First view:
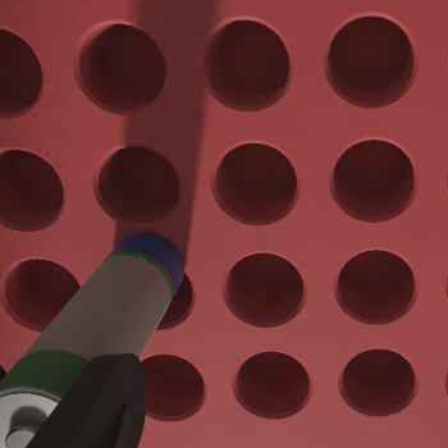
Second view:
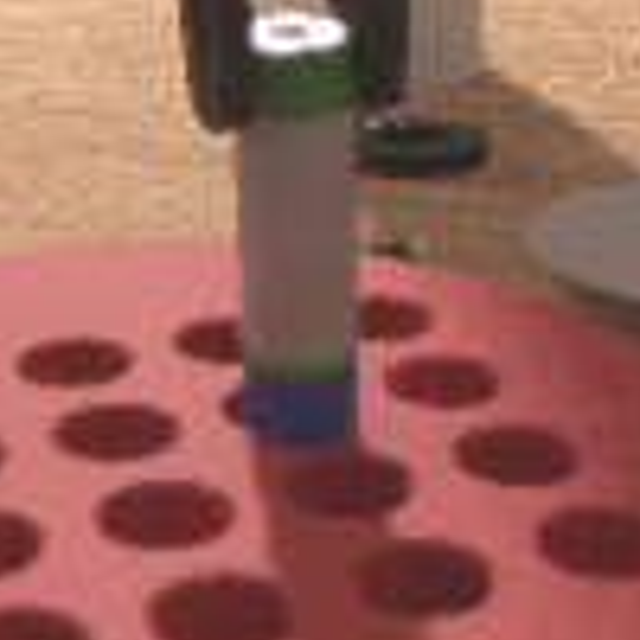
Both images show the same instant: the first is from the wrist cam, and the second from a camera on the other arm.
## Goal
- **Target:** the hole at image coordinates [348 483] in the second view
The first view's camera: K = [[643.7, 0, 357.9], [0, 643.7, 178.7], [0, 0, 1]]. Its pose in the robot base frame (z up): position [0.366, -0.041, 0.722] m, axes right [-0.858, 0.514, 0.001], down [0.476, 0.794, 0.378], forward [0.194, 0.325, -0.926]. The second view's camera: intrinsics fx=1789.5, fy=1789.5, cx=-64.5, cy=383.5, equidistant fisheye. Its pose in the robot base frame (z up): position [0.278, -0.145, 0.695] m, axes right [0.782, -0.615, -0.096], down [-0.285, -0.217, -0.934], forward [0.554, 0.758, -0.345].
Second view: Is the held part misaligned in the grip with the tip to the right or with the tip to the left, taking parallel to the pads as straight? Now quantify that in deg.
0°
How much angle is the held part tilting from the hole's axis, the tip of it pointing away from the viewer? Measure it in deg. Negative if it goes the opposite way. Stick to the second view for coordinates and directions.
1
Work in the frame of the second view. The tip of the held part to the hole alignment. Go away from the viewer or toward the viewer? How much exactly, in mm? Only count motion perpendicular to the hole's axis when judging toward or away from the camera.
toward, 15.1 mm
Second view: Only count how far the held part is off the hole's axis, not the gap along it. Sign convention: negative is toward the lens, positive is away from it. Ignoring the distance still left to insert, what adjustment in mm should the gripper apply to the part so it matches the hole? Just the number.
-15.1
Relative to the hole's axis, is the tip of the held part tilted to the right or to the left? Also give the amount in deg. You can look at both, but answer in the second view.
right, 1°
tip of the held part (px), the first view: (148, 265)
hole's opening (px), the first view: (137, 187)
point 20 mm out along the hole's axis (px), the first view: (96, 227)
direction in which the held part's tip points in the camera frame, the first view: [-0.02, -0.30, 0.96]
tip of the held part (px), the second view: (301, 423)
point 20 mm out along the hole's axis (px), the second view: (350, 325)
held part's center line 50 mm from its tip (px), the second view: (289, 32)
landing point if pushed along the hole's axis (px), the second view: (301, 425)
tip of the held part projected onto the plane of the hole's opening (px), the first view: (149, 264)
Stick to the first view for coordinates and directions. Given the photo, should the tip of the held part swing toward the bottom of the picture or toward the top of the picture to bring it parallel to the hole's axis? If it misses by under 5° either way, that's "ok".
ok
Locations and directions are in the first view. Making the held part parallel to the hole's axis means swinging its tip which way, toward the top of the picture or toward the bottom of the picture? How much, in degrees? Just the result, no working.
up, 1°
